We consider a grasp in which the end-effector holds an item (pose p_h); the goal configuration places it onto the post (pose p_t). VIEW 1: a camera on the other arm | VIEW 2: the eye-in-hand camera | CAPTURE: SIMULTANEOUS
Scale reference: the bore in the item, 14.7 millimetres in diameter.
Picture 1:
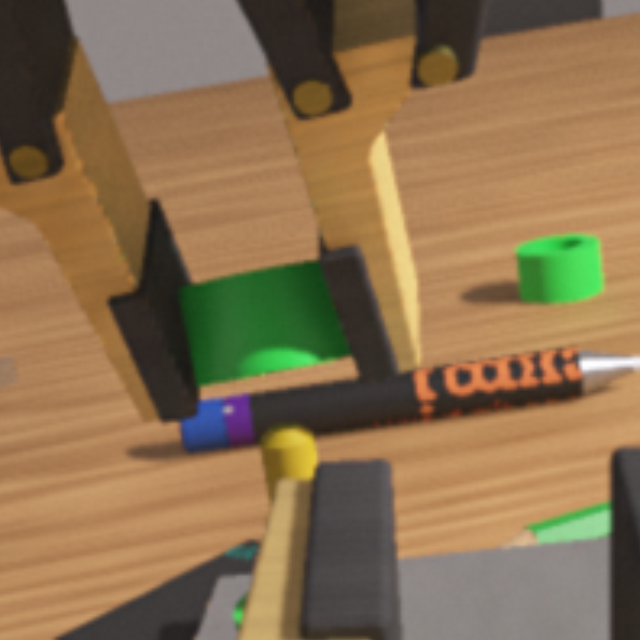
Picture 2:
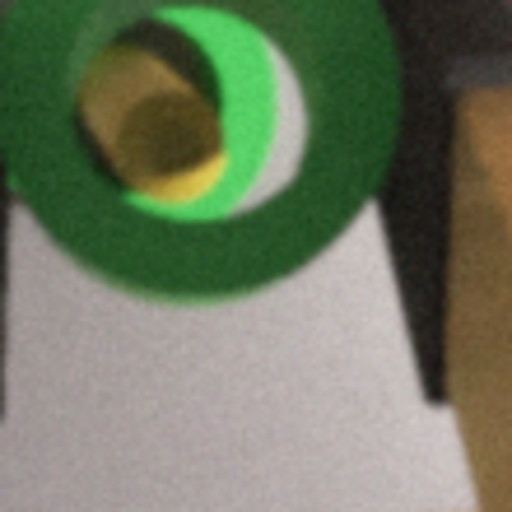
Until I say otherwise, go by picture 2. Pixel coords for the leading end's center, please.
[188, 122]
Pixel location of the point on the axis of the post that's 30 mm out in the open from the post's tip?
[244, 230]
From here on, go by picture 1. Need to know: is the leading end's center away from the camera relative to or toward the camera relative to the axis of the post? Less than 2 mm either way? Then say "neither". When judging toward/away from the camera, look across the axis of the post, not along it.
away
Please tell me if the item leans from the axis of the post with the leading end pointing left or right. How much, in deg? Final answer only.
right, 2°
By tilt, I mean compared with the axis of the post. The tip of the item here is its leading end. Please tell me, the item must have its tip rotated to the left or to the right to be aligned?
To the left.
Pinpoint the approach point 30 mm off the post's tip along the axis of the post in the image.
[248, 214]
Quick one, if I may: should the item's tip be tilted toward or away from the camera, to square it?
Away
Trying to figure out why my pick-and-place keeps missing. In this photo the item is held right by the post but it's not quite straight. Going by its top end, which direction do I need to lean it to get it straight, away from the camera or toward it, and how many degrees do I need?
Toward the camera, 16°
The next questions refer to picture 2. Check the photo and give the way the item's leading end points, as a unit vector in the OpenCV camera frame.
[0.04, 0.22, 0.97]
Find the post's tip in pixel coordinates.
[174, 150]
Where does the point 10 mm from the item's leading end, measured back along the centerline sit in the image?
[193, 99]
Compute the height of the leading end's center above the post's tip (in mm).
7.1 mm
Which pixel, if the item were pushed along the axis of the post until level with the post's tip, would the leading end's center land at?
[174, 108]
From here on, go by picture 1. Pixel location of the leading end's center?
[279, 371]
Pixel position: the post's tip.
[284, 426]
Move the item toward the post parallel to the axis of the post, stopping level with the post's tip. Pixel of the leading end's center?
[287, 420]
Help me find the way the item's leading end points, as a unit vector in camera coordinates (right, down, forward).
[0.19, 0.98, 0.07]
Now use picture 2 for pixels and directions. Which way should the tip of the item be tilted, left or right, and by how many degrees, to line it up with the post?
Left, 6 degrees
